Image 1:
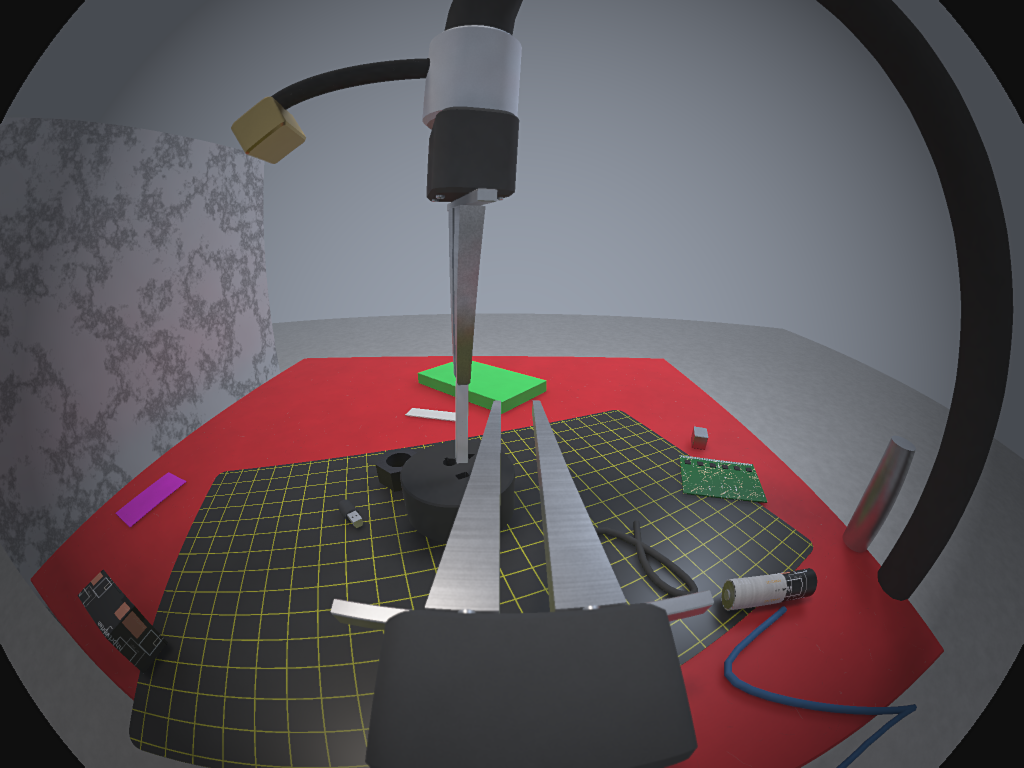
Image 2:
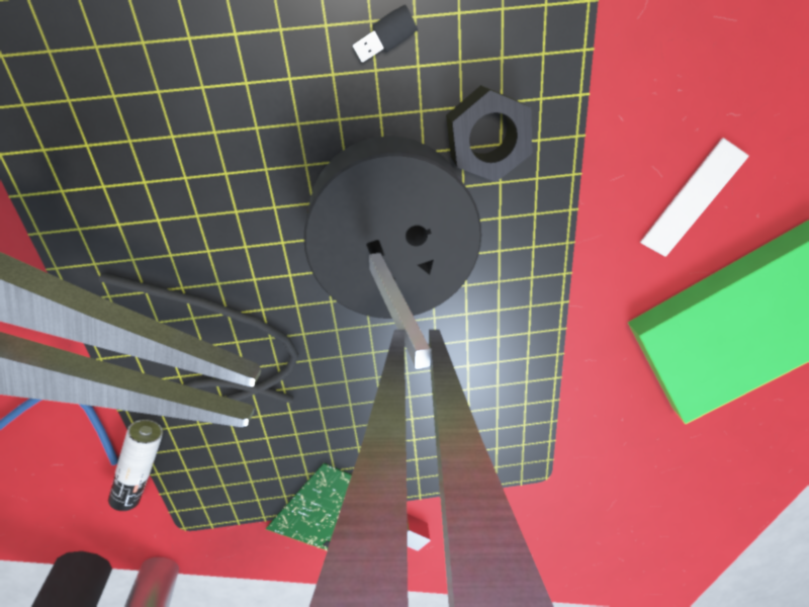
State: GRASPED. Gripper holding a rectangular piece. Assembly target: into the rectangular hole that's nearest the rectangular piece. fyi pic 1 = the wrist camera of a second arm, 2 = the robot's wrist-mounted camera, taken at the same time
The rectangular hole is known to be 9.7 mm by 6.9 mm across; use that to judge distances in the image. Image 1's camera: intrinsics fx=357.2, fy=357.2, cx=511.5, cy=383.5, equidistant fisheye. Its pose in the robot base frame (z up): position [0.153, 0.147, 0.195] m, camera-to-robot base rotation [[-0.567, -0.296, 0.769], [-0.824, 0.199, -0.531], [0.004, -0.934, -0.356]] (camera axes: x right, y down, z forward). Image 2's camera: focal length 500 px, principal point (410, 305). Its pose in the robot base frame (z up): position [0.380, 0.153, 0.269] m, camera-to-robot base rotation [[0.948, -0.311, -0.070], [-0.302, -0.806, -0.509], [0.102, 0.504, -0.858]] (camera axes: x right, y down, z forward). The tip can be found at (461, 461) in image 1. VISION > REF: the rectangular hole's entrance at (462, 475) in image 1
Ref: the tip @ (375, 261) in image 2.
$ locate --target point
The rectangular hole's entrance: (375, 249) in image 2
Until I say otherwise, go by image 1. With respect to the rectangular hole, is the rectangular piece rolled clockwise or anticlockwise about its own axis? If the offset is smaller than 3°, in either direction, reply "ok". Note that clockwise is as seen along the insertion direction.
clockwise
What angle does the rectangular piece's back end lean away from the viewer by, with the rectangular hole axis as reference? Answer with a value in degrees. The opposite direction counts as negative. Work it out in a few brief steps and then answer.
Tip at (461, 461)
50 mm back along its center line: (462, 394)
If it were straight, that would be at (457, 399)
The difference has a component of 5.9 px away from the viewer
At about 0.56 px/mm, that's 5.9 / 0.56 = 10.5 mm
Its back end leans asin(10.5 / 50) = 12° that way, so its tip points toward the viewer
Final answer: 12
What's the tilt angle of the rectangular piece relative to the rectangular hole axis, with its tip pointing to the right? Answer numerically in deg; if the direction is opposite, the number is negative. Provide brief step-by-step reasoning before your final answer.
Tip at (461, 461)
50 mm back along its center line: (462, 394)
If it were straight, that would be at (457, 399)
The difference has a component of 4.7 px to the right
At about 1.45 px/mm, that's 4.7 / 1.45 = 3.2 mm
Its back end leans asin(3.2 / 50) = 4° that way, so its tip points to the left
Final answer: -4
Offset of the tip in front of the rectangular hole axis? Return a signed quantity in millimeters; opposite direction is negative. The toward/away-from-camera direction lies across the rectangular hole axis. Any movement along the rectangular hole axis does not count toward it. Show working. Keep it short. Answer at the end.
Image 1: tip at (461, 461), rectangular hole at (462, 475)
Image 2: tip at (375, 261), rectangular hole at (375, 249)
Let g be the gap along the axis, d the offset away from image 1's camera, and s the offset to the right in image 1
s ≈ 0.5 mm
In image 1 it looks 10.2 mm out along the axis: 0.82 g + 0.58 d = 10.2
In image 2 it looks -0.8 mm across the axis (right is positive): 0.98 d - 0.19 s = -0.8
Solving: g = 12.9 mm, d = -0.7 mm
Final answer: 0.7
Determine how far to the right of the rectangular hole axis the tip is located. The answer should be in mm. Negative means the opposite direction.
0.5
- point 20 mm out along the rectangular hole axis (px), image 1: (460, 453)
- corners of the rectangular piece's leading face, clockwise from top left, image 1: (455, 460), (466, 460), (468, 462), (456, 463)
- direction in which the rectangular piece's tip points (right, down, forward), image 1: [-0.03, 0.99, 0.15]
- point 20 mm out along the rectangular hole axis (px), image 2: (377, 267)
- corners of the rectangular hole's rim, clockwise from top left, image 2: (365, 243), (378, 239), (385, 255), (372, 260)
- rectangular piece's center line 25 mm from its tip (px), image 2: (388, 289)
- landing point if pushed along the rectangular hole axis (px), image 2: (374, 250)
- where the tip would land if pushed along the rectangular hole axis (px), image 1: (463, 475)
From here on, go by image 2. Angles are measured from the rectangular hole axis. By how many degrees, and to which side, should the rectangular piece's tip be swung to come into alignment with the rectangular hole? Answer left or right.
11 degrees, right
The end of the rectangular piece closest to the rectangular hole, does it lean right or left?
It leans left.
